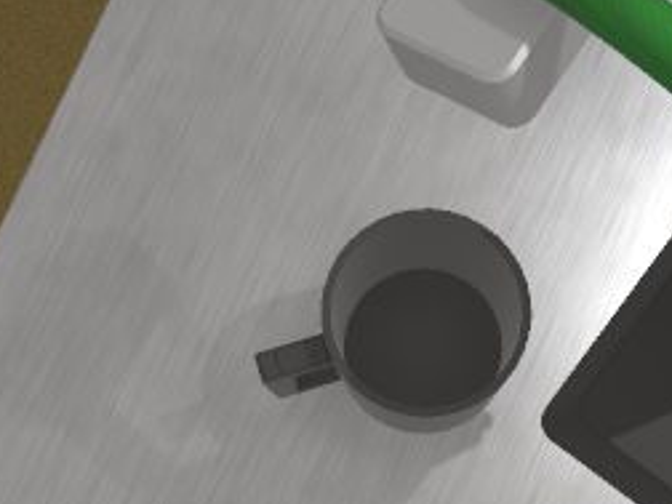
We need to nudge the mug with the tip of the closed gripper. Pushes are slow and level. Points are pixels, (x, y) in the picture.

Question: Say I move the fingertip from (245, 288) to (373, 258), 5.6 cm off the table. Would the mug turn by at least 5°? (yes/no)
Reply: yes
